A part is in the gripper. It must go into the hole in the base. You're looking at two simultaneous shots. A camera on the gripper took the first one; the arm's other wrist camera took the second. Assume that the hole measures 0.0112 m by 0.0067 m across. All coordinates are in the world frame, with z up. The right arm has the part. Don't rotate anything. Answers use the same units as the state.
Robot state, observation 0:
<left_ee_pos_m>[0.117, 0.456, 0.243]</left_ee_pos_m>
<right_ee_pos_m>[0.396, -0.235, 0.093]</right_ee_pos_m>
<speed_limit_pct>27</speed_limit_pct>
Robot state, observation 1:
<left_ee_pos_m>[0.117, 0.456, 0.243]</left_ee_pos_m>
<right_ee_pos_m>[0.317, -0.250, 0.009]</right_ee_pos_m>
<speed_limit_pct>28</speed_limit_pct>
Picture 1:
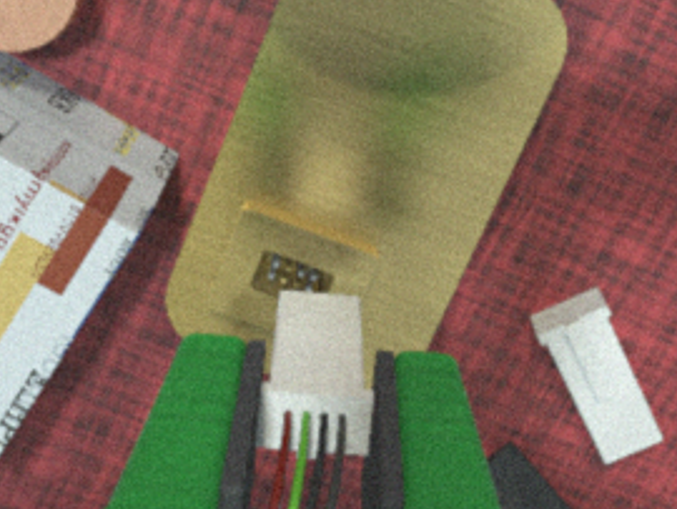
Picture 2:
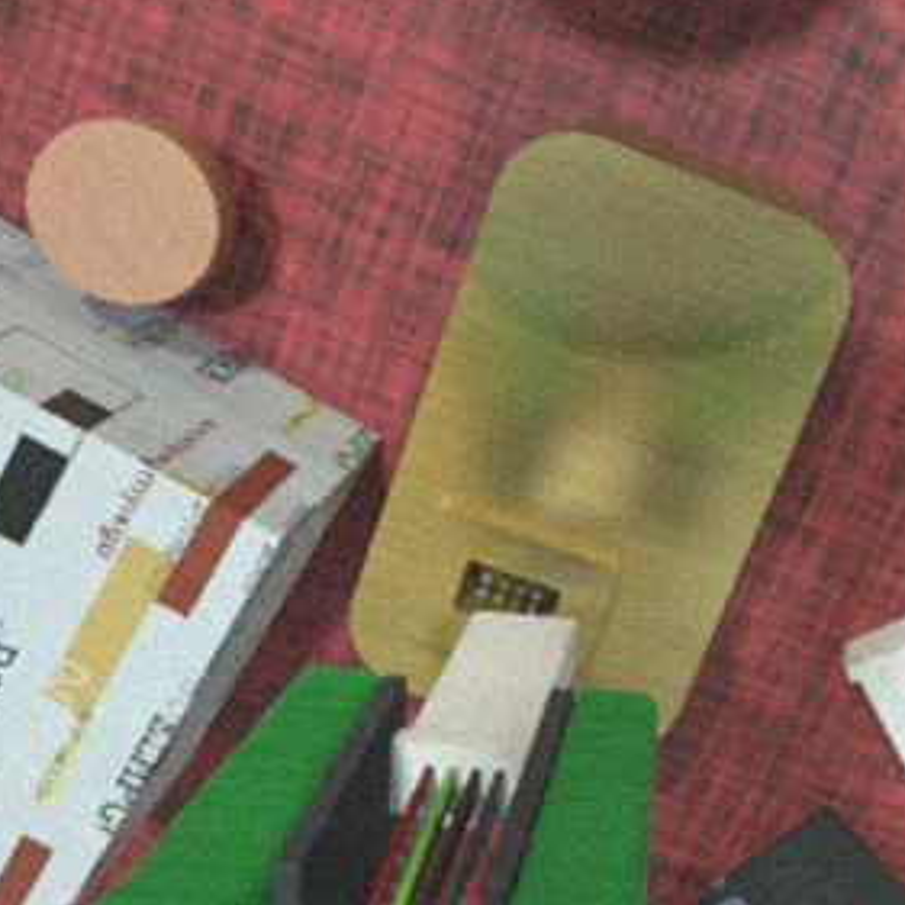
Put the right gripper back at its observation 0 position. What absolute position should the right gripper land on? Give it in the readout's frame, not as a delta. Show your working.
Now at [0.317, -0.250, 0.009]
Move by [0.079, 0.015, 0.084]
x: 0.317 + 0.079 = 0.396
y: -0.250 + 0.015 = -0.235
z: 0.009 + 0.084 = 0.093
So: [0.396, -0.235, 0.093]

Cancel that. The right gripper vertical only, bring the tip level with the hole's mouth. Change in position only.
[0.000, 0.000, -0.011]

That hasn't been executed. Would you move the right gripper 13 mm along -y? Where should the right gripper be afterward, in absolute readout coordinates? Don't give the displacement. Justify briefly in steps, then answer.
Now at [0.317, -0.250, 0.009]
Move by [0.000, -0.013, 0.000]
x: 0.317 + 0.000 = 0.317
y: -0.250 - 0.013 = -0.263
z: 0.009 + 0.000 = 0.009
So: [0.317, -0.263, 0.009]

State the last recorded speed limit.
28%
